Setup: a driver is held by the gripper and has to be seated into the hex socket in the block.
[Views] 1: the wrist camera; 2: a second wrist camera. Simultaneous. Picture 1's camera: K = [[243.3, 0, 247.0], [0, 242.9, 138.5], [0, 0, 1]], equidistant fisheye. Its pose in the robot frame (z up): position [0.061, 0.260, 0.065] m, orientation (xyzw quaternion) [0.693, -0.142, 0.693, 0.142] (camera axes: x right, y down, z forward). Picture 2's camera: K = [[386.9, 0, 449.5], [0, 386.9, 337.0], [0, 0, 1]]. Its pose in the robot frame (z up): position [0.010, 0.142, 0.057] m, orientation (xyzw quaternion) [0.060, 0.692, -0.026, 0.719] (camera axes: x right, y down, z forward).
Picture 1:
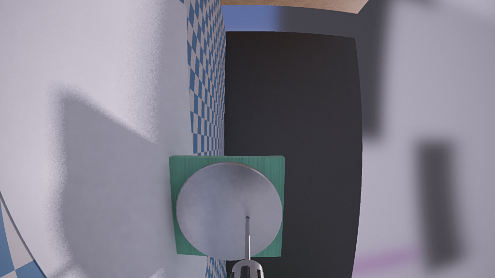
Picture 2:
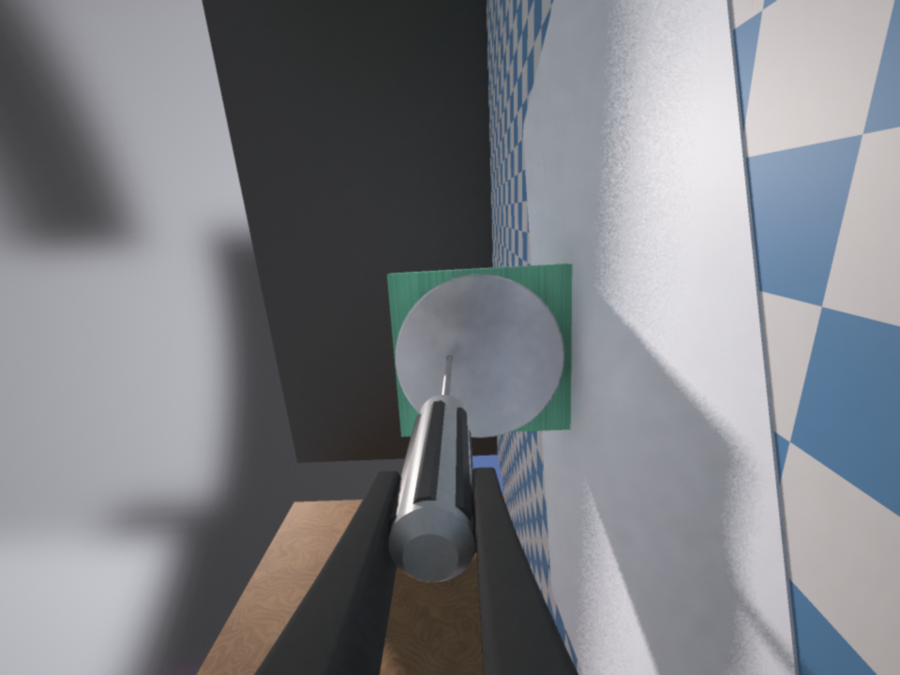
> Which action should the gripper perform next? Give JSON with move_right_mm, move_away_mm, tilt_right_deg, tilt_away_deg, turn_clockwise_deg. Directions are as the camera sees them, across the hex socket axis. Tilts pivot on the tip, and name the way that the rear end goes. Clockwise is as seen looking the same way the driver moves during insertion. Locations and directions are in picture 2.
{"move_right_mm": -0.1, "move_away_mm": 0.3, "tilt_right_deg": 0, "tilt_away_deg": 0, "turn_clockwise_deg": 0}

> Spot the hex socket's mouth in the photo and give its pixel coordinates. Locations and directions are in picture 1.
(247, 218)

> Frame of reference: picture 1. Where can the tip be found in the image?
(247, 219)

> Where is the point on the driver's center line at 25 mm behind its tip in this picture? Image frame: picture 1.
(247, 232)

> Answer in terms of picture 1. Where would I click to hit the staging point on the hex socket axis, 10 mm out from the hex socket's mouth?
(247, 223)

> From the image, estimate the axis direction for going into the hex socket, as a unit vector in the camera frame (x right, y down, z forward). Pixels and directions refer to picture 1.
[0.00, -0.07, 1.00]

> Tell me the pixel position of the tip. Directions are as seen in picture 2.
(449, 358)

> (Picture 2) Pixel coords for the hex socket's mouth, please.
(449, 358)

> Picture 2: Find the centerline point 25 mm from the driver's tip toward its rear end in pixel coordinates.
(448, 373)

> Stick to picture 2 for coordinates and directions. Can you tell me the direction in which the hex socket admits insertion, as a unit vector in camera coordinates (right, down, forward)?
[0.02, -0.21, 0.98]

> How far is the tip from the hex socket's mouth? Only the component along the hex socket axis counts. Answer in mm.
1.3 mm

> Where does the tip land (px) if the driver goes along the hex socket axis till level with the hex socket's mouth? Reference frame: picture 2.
(449, 357)

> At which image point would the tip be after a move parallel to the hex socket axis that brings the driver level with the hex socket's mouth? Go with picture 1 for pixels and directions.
(247, 218)
